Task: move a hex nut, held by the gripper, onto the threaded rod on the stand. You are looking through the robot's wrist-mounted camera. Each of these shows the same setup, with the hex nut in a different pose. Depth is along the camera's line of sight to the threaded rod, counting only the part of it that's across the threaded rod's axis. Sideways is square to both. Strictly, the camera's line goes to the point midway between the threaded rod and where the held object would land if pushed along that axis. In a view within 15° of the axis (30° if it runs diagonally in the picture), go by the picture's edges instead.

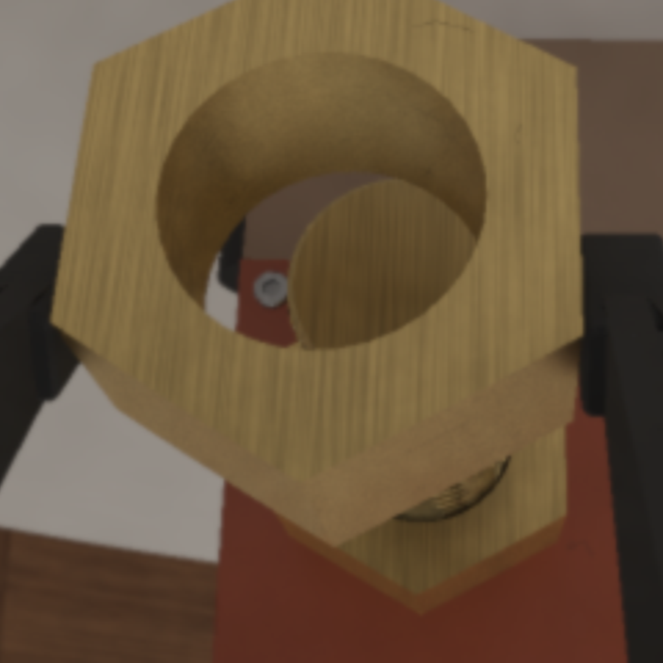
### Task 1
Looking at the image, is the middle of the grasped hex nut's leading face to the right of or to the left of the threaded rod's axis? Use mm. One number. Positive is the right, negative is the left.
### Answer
-5.4

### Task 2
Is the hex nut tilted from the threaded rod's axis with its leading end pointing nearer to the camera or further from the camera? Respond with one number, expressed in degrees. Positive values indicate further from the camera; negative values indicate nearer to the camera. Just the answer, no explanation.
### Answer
-3

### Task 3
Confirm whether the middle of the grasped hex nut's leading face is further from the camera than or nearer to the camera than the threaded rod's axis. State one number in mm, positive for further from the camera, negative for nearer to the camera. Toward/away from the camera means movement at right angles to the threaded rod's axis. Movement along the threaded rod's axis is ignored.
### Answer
-5.9
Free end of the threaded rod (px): [404, 282]
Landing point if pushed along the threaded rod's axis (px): [357, 347]

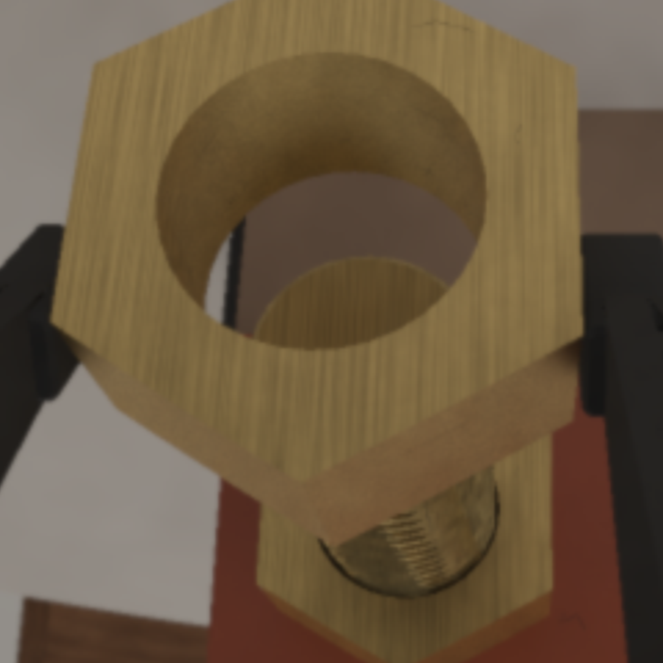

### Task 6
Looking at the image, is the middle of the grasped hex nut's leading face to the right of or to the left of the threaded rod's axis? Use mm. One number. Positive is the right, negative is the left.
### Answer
0.0

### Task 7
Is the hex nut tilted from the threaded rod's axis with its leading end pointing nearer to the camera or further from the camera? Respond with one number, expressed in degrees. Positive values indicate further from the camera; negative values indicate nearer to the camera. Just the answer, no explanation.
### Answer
0

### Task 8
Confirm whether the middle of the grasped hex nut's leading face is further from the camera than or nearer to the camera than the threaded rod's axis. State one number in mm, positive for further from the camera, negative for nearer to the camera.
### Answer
0.0
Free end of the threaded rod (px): [364, 361]
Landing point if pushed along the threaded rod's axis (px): [364, 361]

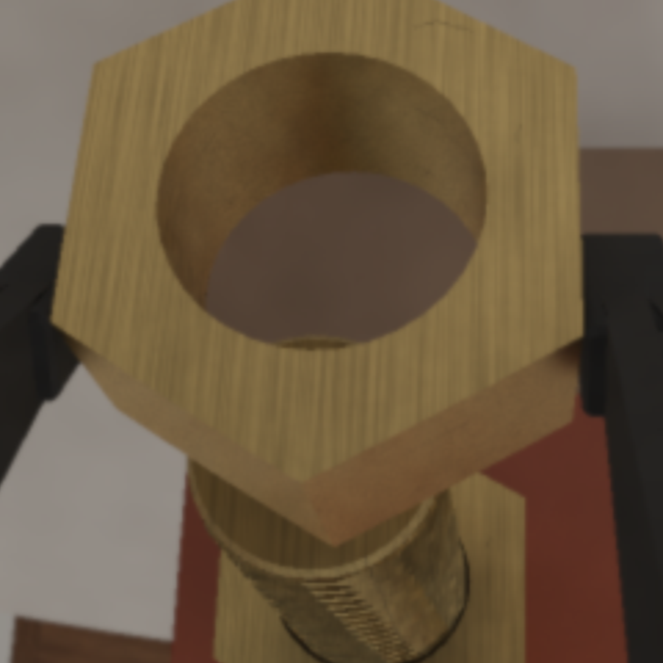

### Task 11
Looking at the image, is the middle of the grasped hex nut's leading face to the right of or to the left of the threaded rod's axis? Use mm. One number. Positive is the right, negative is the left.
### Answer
+7.3

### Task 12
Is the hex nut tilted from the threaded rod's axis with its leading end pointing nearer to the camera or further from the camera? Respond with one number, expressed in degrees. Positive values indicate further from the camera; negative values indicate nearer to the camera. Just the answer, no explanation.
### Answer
0

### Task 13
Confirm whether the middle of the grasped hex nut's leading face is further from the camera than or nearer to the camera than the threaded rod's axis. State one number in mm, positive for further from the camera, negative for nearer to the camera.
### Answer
+9.5
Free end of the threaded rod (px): [312, 452]
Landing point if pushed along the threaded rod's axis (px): [356, 334]

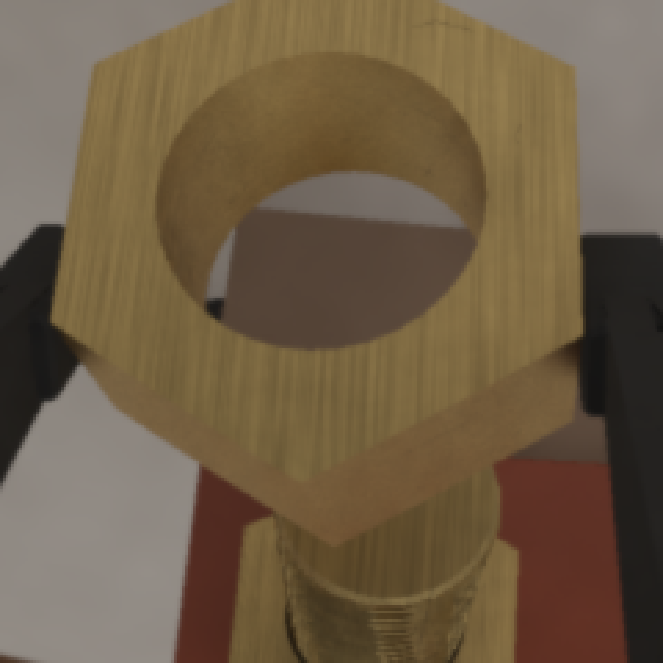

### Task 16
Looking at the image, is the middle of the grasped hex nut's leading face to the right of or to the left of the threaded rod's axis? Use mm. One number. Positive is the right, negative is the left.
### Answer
-4.6

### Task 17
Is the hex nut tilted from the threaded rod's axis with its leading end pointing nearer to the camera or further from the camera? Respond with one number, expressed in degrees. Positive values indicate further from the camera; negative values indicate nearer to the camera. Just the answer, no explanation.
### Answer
+3

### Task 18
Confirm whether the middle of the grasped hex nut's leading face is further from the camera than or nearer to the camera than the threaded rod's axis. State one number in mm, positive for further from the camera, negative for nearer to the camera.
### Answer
+8.8
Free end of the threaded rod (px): [386, 495]
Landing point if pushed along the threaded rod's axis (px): [345, 413]

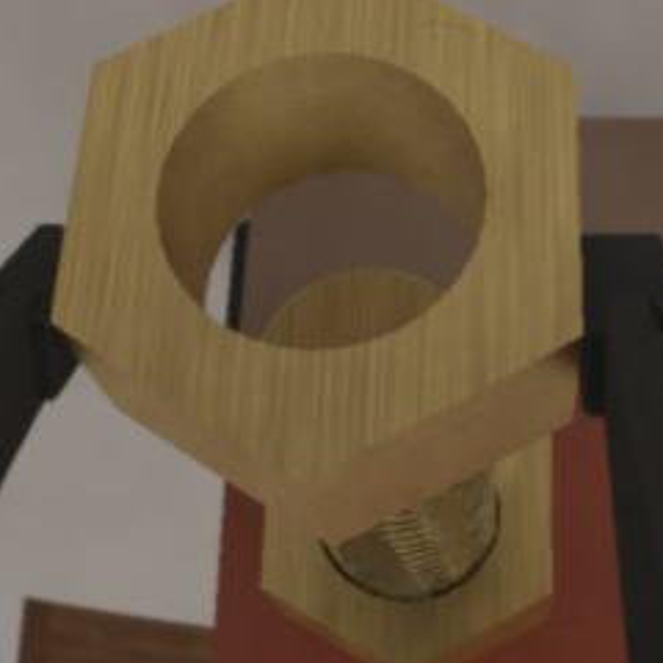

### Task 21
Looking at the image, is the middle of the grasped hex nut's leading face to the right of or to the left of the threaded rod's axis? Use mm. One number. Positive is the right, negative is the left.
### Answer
-0.1

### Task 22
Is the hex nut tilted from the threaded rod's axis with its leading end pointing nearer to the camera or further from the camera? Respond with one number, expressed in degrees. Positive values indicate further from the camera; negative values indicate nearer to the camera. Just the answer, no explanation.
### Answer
0

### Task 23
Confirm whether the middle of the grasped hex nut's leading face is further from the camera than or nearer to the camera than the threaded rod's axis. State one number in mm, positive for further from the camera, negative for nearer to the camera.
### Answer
-0.1
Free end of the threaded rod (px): [368, 371]
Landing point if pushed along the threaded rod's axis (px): [367, 371]

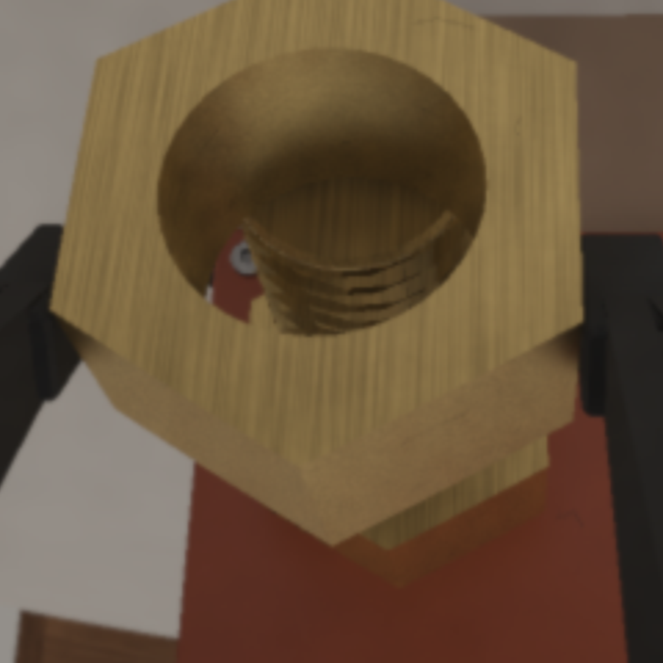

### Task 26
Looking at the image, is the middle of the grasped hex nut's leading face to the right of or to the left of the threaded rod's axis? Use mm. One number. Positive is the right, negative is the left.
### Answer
-2.9

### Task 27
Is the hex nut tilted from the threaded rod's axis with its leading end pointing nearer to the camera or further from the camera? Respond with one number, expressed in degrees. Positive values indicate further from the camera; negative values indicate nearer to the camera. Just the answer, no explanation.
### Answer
0

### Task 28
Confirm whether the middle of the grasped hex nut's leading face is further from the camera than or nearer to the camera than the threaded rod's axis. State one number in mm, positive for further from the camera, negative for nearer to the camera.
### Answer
-15.1
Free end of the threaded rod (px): [349, 152]
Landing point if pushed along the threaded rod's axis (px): [348, 303]

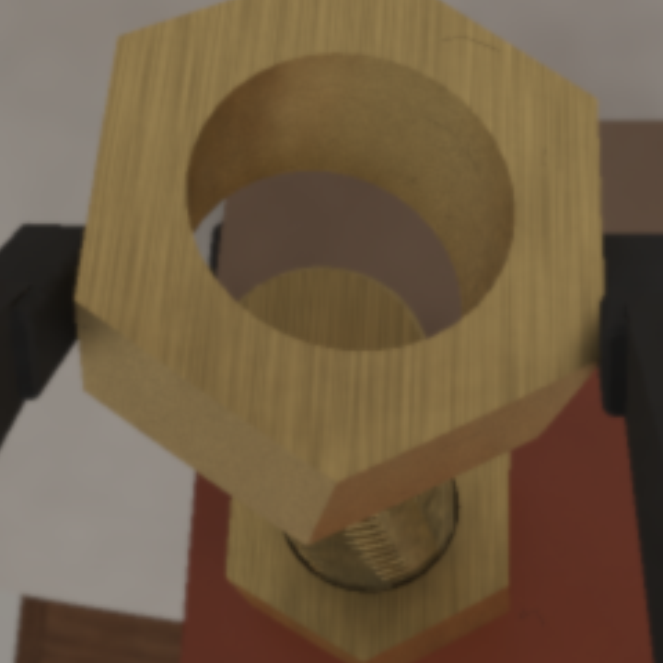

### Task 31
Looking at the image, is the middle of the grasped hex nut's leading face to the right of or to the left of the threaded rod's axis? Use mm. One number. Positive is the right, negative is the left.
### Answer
+2.4

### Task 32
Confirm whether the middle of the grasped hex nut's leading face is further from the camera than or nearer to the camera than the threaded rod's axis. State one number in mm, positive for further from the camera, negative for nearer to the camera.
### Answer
-3.1
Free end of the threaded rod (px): [317, 366]
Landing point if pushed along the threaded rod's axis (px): [348, 386]

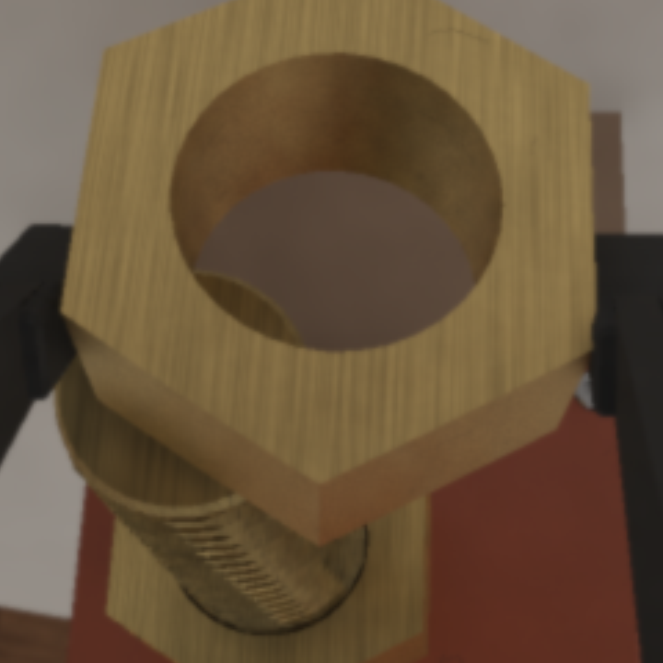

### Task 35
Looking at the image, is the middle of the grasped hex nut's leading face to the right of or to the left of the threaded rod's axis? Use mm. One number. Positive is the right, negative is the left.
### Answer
+15.2

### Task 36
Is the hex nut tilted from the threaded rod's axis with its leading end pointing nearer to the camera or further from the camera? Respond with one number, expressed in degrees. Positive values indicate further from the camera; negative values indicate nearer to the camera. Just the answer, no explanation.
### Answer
+2

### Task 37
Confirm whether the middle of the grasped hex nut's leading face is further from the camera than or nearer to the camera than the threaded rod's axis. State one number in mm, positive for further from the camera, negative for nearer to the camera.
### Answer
+2.1
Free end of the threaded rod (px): [180, 386]
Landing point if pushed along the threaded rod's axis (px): [335, 306]
